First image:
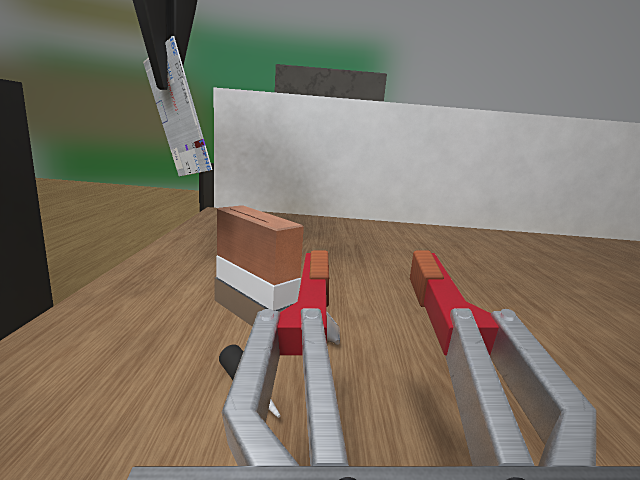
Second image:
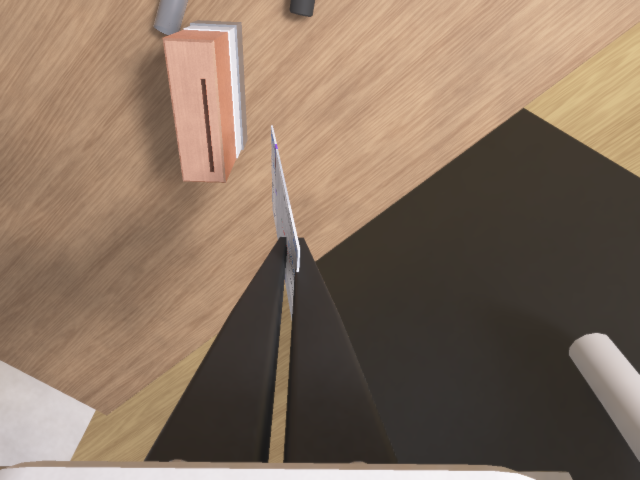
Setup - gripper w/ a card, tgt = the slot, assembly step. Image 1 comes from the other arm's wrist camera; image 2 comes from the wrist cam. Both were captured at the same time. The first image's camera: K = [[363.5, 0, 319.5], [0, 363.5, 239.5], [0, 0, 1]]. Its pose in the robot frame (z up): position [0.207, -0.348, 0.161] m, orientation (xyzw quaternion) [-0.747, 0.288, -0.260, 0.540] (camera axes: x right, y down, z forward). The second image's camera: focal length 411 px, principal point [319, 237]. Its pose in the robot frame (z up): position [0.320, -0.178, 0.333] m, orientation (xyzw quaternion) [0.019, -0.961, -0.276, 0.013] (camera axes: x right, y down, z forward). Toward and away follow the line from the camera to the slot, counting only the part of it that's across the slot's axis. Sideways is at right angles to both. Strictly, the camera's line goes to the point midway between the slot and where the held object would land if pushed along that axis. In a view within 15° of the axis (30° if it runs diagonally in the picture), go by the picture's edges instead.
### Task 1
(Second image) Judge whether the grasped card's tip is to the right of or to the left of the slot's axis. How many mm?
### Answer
41.6 mm right
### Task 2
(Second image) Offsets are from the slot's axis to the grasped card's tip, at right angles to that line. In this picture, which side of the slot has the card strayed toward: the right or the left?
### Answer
It has strayed toward the right.
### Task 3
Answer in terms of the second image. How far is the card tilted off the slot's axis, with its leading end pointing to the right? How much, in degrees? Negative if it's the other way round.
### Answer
-15
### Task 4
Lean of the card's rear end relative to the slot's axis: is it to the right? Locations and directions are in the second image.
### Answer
Yes
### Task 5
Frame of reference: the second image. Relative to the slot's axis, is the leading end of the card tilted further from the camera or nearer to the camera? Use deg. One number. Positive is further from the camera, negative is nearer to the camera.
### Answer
-7
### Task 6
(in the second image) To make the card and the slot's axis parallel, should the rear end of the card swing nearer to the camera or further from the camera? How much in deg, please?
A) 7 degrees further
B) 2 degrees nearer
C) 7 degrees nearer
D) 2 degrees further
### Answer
C
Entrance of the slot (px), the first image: [247, 214]
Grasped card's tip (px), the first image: [194, 173]
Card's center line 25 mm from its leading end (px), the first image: [184, 139]
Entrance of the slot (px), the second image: [207, 128]
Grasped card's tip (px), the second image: [272, 170]
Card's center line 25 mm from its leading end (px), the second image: [278, 199]
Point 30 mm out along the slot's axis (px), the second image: [195, 145]
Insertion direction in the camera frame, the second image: [-0.01, -0.53, 0.85]
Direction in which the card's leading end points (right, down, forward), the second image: [-0.19, -0.70, 0.69]
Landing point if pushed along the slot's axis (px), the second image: [276, 148]
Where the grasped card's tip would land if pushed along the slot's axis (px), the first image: [195, 217]
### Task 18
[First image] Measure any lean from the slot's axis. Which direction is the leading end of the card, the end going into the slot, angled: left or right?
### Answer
right
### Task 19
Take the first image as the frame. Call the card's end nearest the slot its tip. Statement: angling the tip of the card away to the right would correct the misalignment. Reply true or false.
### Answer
false
